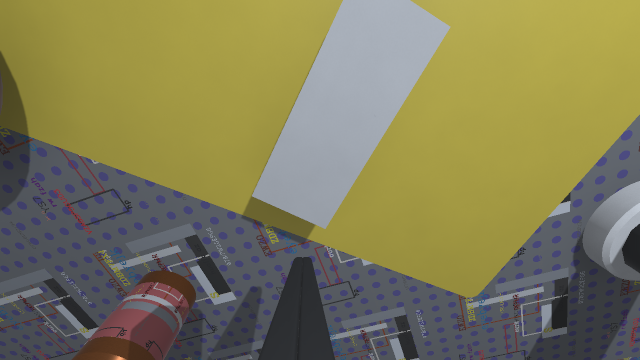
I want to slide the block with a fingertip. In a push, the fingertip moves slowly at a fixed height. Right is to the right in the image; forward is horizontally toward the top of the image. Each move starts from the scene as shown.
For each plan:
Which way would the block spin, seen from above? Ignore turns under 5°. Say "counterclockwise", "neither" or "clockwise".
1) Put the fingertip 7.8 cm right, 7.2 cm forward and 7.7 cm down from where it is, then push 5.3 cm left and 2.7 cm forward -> counterclockwise
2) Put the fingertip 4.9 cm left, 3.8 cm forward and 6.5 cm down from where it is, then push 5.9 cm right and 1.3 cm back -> counterclockwise
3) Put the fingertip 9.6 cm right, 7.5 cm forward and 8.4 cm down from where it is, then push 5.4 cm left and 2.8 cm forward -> counterclockwise
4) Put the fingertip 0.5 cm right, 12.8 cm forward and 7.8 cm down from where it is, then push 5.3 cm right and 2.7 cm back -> clockwise
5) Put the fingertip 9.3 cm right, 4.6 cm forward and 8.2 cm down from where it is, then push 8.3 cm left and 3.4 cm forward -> counterclockwise
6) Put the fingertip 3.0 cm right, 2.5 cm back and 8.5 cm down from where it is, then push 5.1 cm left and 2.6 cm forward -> clockwise
